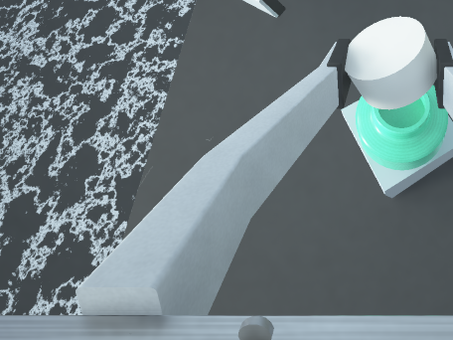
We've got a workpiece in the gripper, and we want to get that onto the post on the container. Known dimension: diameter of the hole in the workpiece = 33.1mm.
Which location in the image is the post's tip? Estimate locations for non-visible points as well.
(401, 104)
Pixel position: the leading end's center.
(399, 75)
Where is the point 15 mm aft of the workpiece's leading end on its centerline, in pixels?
(386, 51)
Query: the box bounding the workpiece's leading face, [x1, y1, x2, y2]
[361, 46, 439, 109]
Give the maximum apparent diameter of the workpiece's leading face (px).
83 px
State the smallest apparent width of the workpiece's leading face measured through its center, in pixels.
55 px
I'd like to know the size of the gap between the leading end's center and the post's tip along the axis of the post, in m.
0.045 m
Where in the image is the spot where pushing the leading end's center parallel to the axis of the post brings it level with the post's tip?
(400, 113)
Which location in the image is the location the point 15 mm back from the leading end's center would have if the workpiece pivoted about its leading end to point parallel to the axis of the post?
(399, 59)
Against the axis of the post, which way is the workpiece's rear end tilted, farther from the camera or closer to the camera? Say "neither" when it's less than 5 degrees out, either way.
farther
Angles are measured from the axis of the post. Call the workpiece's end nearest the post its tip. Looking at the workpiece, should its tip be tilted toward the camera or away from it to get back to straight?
away
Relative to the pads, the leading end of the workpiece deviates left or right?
right
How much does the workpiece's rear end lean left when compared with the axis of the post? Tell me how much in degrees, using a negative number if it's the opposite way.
21
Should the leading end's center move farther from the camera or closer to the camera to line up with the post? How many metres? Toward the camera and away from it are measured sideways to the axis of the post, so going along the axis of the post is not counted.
farther, 0.005 m
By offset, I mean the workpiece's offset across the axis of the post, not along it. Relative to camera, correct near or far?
Far
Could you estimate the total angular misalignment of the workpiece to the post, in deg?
28 degrees
